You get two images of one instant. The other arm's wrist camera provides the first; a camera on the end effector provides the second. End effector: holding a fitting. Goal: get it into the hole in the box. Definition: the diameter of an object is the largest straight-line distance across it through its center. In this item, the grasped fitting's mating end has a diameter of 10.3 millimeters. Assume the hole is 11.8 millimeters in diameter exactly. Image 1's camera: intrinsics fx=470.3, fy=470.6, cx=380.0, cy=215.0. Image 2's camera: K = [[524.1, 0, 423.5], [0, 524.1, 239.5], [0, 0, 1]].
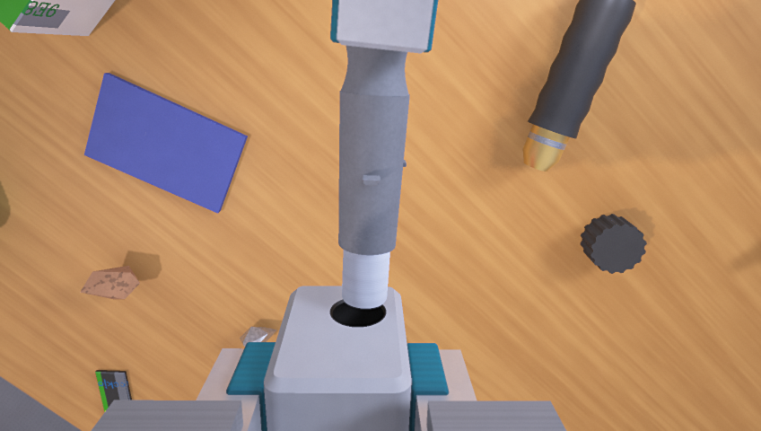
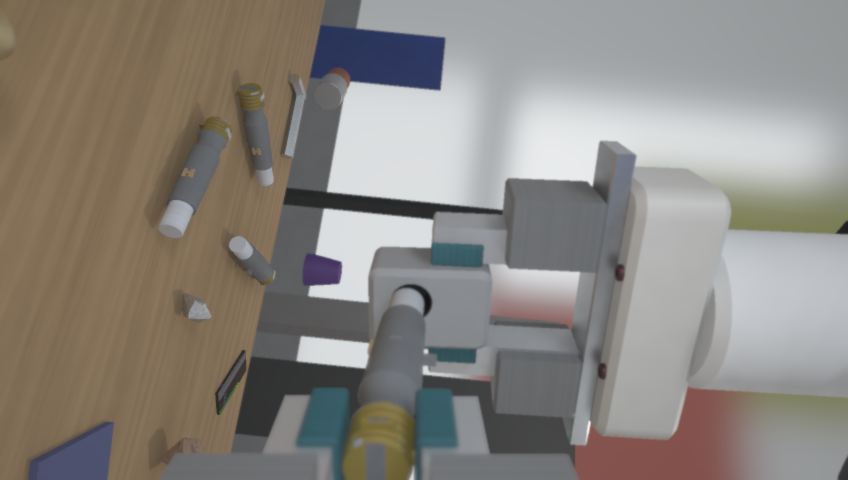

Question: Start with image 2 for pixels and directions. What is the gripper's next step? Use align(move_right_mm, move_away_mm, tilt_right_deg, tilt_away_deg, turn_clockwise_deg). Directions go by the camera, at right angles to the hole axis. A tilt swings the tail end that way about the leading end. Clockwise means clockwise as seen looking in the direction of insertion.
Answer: align(1.3, 1.3, 2, 2, 0)

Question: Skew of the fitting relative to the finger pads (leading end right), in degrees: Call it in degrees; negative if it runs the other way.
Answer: 4

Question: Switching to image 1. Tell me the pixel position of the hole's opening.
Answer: [358, 311]

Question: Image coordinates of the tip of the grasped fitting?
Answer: [364, 297]

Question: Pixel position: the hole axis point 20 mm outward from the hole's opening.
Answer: [358, 229]

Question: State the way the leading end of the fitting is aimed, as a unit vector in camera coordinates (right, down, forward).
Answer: [-0.06, 0.95, 0.32]

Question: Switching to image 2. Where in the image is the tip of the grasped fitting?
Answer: [406, 303]

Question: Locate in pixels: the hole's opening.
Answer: [411, 302]

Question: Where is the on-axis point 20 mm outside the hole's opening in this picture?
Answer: [407, 338]

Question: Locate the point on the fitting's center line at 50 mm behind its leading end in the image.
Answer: [387, 410]

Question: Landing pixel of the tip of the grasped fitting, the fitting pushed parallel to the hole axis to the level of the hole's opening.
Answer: [407, 298]

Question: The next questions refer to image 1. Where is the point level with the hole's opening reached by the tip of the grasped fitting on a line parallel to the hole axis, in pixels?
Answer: [364, 308]

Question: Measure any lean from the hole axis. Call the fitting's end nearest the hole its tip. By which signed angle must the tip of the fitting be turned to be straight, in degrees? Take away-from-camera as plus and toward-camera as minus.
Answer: +2°

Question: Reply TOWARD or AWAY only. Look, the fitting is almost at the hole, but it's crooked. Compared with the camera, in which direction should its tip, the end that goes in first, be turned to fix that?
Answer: AWAY

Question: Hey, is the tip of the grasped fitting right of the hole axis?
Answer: Yes

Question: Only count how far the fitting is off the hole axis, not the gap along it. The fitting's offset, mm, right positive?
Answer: 1.4 mm

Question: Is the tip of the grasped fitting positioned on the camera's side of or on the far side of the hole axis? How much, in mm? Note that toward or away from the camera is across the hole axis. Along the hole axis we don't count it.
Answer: Far side, 1.2 mm

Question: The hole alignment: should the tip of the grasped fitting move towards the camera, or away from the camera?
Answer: Towards
